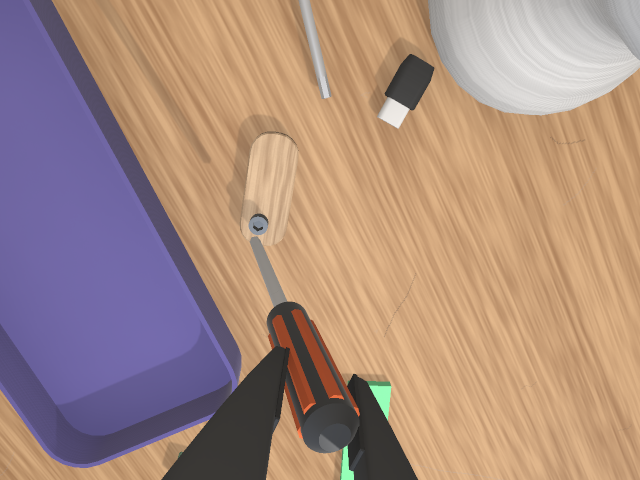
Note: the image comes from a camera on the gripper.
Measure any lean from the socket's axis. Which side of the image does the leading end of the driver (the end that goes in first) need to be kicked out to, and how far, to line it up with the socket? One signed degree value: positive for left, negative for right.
-12°

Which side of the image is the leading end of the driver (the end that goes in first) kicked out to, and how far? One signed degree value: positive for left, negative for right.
12°

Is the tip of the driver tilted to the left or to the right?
The tip is tilted to the left.

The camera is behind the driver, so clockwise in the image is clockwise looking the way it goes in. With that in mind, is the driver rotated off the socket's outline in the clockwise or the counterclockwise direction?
It's rotated off in the clockwise direction.

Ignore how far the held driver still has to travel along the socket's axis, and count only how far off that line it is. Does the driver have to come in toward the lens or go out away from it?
in

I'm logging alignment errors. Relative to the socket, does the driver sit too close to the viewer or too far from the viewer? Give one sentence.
It sits too far from the viewer.
